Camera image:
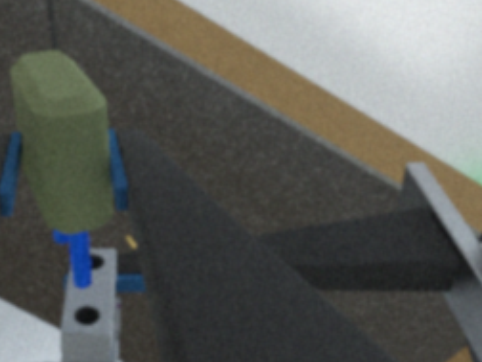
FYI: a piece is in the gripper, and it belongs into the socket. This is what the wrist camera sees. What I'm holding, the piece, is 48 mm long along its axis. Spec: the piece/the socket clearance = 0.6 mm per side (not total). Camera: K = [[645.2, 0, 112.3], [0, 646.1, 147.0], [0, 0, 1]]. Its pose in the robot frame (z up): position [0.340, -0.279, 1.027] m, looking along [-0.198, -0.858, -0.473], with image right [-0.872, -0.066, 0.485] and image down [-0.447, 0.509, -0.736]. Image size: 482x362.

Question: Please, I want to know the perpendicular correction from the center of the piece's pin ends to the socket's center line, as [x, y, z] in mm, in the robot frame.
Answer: [-3.7, -0.2, 2.0]
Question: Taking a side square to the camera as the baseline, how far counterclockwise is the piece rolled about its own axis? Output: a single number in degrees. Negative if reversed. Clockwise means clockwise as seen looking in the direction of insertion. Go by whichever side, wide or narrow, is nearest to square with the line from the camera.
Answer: 11
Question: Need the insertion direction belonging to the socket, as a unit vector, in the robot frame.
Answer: [-0.48, 0.00, -0.88]
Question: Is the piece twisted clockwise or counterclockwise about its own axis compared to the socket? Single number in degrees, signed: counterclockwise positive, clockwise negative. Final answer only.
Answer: 20
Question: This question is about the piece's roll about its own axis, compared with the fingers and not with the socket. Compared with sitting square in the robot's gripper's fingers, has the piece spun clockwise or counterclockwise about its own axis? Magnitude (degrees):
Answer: Counterclockwise, 14°
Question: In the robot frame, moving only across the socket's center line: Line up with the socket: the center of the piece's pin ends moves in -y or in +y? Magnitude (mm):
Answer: 0 mm
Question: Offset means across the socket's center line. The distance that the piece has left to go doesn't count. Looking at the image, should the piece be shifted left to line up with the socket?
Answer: No
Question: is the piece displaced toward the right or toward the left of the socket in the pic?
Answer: toward the left
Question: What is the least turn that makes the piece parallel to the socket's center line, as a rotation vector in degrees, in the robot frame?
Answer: [-4, -4, 2]
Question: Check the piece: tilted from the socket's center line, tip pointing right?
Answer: Yes
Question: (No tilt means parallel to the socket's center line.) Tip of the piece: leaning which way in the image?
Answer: Right
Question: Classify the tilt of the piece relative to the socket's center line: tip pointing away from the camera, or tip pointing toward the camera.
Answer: Toward
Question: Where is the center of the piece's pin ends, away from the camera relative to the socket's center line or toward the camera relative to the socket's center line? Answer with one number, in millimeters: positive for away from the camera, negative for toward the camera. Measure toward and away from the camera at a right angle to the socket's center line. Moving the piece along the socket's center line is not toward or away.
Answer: 0
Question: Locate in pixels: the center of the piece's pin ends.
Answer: [72, 260]
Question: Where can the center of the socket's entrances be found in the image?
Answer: [90, 287]
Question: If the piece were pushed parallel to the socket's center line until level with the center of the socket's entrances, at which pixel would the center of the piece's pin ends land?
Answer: [73, 286]
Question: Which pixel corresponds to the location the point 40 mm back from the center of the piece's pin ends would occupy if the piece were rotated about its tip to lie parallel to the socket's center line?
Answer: [68, 113]
